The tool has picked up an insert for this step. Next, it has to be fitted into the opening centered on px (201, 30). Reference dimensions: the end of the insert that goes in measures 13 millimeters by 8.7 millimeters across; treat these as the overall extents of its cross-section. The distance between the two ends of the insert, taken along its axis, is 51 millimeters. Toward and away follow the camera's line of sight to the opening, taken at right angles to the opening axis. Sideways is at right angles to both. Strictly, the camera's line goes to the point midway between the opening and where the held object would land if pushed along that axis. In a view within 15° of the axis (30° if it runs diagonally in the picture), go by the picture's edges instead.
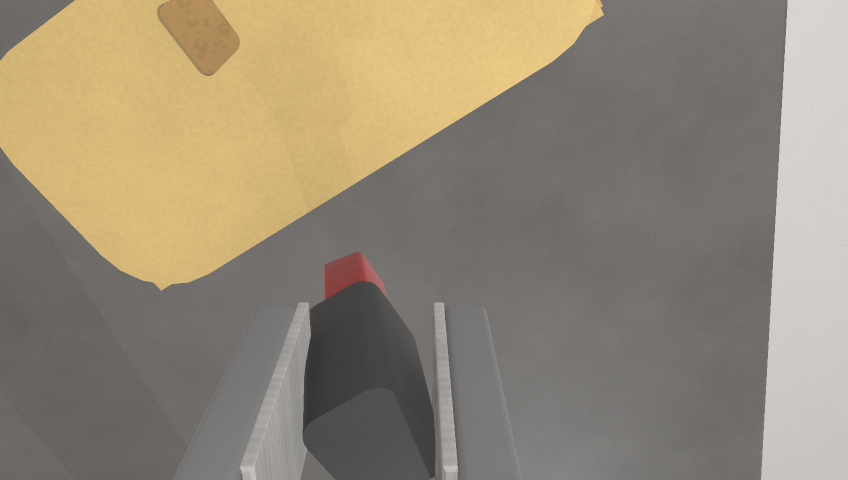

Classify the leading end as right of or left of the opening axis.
right

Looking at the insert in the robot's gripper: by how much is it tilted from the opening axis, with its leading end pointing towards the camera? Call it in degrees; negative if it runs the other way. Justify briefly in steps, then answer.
Leading end at [355, 277]
50 mm back along its center line: [375, 443]
If it were straight, that would be at [336, 448]
The difference has a component of 17.5 px closer to the camera
At about 5.79 px/mm, that's 17.5 / 5.79 = 3.0 mm
Its rear end leans asin(3.0 / 50) = 3° that way, so its leading end points farther from the camera
Answer: -3

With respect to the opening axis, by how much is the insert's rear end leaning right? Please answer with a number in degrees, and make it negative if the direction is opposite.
5

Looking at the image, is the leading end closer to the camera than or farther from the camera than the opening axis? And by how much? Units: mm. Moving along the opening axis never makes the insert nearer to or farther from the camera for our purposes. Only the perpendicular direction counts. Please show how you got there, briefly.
Leading end at [355, 277], opening at [201, 30]
Gap along the axis ≈ 5.8 mm
Pushed straight in, it lands at [357, 265]
Its miss has a component of 139.5 px farther from the camera
Scale that way ≈ 4.63 px/mm
Offset = 139.5 / 4.63 = 30.1 mm
Answer: farther, 30.1 mm
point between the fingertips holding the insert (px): [372, 357]
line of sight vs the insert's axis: 28 deg
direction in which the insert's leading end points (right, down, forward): [-0.15, -0.42, 0.90]
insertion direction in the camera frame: [-0.04, -0.43, 0.90]
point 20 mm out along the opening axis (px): [166, 47]
